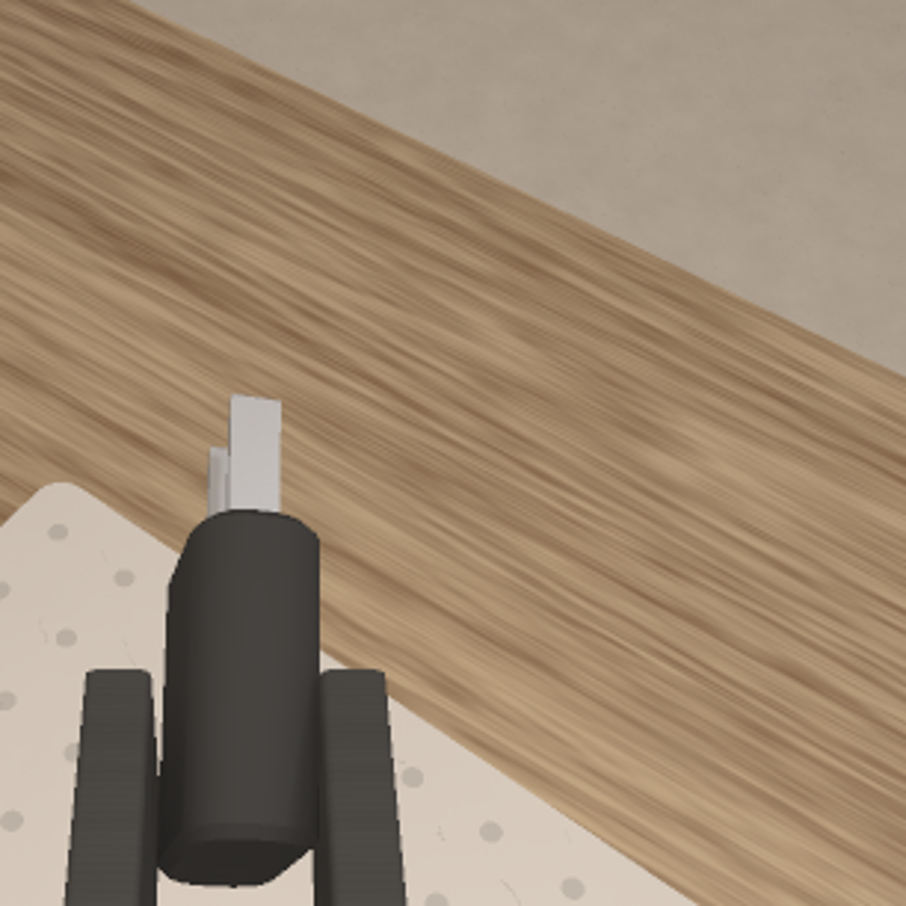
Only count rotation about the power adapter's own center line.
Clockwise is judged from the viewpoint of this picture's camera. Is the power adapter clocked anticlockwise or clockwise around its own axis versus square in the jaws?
Clockwise
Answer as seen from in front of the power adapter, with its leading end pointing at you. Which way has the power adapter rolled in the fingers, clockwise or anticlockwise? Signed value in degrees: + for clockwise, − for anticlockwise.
-13
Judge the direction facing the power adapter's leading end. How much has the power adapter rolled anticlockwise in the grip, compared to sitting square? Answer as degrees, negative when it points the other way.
13
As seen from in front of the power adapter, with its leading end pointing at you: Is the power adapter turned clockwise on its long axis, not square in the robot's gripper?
No
